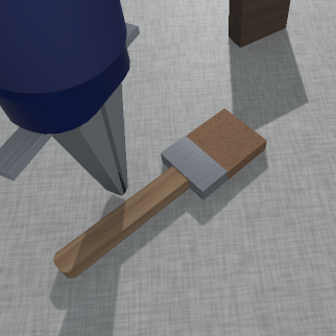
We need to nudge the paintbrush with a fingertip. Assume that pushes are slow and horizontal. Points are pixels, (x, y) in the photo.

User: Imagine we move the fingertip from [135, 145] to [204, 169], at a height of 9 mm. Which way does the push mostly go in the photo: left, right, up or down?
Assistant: right

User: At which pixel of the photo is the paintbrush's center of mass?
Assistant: [182, 176]

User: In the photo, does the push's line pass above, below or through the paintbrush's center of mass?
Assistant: Above it

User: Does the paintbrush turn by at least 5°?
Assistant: Yes
